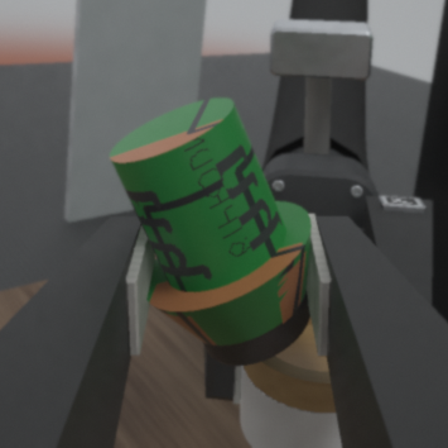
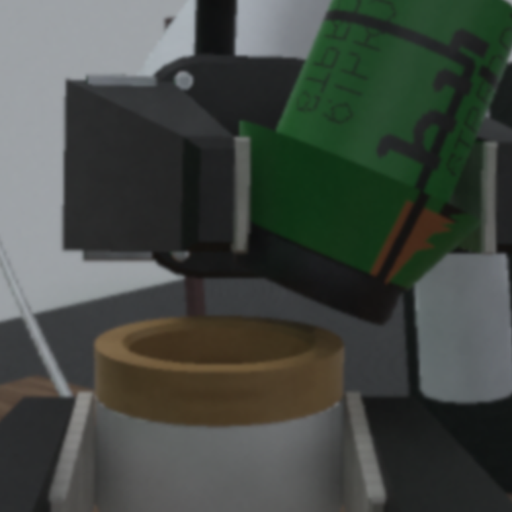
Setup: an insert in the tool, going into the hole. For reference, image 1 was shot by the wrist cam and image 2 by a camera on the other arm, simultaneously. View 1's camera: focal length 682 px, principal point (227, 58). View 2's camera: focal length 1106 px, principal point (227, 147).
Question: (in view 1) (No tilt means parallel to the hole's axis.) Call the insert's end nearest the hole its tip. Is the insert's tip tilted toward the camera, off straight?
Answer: No.

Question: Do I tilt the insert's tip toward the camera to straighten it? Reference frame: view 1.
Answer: Yes.

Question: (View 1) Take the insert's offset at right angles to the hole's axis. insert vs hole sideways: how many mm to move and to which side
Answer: 13.9 mm, right

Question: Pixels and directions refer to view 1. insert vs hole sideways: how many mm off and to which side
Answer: 13.9 mm, left

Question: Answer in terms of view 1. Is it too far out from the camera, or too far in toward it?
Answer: Too far in toward the camera, 8.2 mm.

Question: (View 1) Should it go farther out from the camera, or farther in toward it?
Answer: Farther out from the camera, 8.2 mm.

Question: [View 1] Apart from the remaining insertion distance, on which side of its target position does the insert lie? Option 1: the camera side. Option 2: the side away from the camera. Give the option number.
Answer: 1

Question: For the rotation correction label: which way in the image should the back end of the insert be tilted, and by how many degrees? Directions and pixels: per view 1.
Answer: Right, 23.1°

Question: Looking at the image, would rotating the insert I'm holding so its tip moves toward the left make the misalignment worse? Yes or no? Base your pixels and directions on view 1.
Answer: No

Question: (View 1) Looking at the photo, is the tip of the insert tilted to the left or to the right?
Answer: To the right.
